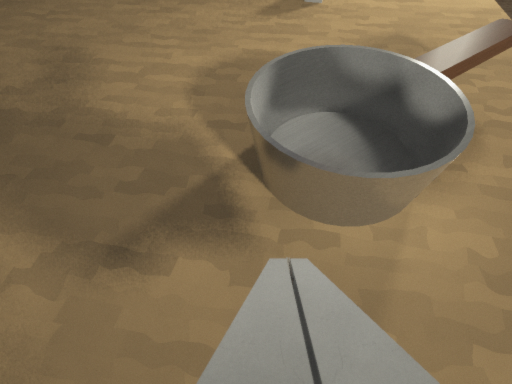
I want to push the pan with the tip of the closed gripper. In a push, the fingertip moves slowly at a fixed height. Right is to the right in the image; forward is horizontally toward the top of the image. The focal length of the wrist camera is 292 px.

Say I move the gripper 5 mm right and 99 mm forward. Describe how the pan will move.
It slides, and turns clockwise by about 25° (seen from above).

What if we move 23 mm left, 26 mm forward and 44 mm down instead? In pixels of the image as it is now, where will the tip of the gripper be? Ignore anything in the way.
(240, 253)

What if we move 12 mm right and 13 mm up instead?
(322, 247)

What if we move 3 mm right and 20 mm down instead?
(290, 281)

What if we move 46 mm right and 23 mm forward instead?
(386, 213)

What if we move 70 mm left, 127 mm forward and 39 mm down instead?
(183, 133)

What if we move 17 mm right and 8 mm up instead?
(332, 253)

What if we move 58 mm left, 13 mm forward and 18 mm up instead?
(139, 213)

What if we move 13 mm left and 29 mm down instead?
(256, 288)
